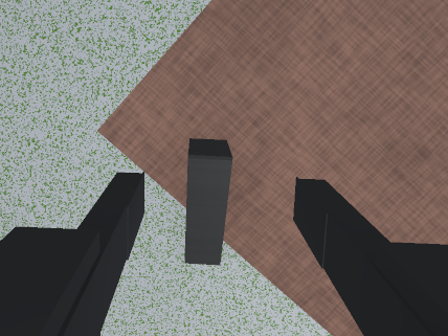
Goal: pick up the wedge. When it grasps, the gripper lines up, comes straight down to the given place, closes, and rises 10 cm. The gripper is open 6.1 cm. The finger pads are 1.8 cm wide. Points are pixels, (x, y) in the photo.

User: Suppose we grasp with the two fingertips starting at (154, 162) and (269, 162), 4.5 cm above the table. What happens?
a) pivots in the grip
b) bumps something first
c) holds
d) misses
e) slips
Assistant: d
